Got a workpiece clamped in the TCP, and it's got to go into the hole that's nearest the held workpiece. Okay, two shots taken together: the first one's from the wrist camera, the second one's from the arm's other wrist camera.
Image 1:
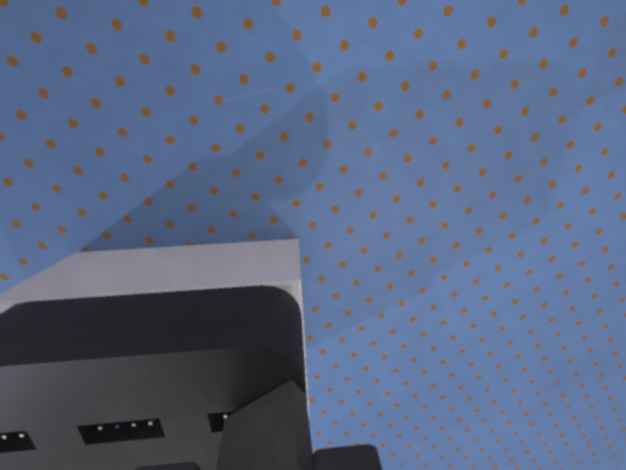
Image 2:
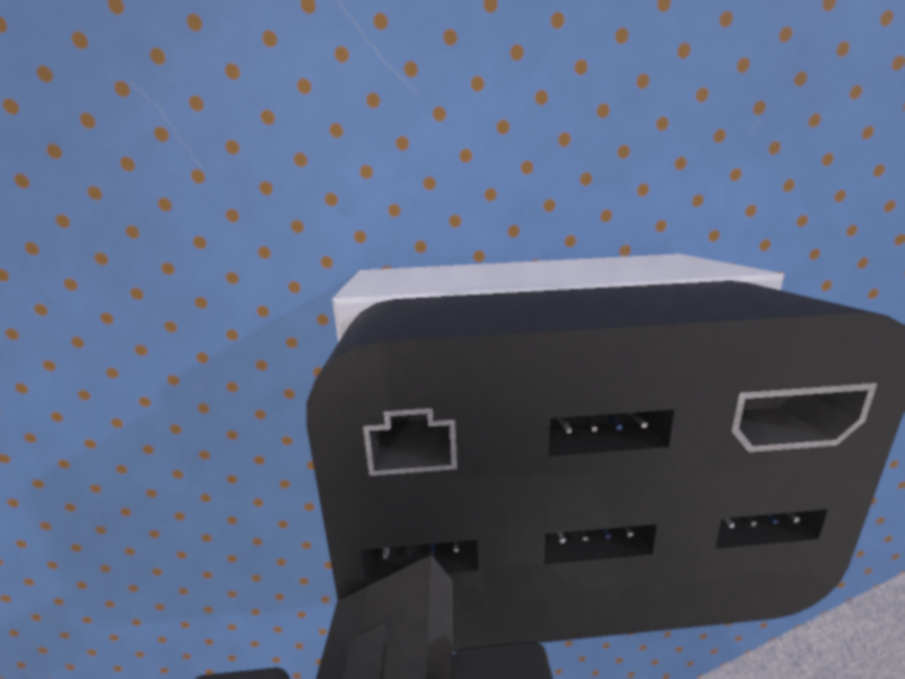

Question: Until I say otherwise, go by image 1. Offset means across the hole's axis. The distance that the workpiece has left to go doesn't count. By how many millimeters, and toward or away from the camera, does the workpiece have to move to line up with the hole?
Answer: 6.1 mm away from the camera.
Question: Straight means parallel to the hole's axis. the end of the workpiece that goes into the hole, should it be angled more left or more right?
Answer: right
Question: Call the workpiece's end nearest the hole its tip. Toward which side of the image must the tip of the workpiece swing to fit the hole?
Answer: Right
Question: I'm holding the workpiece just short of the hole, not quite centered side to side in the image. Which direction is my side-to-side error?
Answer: Rightward.
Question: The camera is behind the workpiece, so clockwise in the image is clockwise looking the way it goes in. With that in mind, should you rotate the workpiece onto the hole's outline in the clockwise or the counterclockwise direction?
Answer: Rotate it in the clockwise direction.
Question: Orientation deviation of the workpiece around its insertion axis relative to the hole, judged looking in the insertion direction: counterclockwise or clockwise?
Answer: counterclockwise
